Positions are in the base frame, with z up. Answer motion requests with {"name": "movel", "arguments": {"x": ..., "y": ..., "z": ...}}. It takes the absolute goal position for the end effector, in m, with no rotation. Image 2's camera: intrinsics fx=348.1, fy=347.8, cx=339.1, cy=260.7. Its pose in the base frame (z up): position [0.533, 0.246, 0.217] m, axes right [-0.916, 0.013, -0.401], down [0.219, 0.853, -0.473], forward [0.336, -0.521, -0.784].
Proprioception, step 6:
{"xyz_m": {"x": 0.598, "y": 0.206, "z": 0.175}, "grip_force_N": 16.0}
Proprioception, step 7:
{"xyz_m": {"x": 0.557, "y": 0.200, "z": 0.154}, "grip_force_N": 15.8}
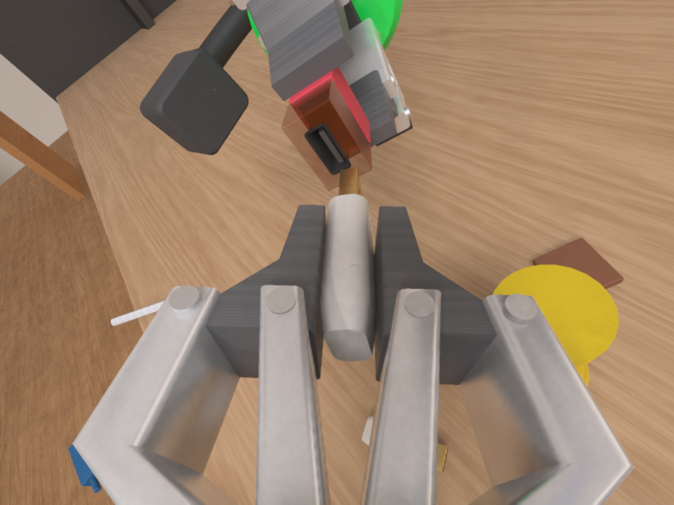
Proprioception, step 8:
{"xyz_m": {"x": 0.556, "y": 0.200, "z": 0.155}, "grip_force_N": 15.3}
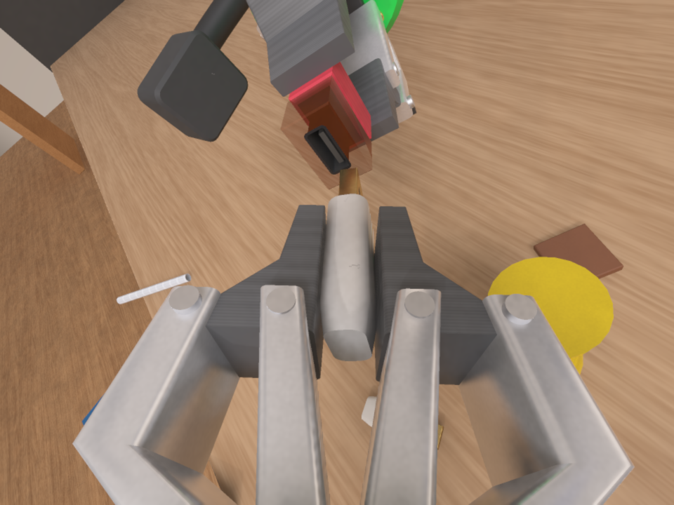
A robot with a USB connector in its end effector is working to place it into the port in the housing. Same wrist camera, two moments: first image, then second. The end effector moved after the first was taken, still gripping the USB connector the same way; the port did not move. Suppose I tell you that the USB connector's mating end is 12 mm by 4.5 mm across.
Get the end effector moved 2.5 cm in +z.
{"name": "movel", "arguments": {"x": 0.556, "y": 0.200, "z": 0.180}}
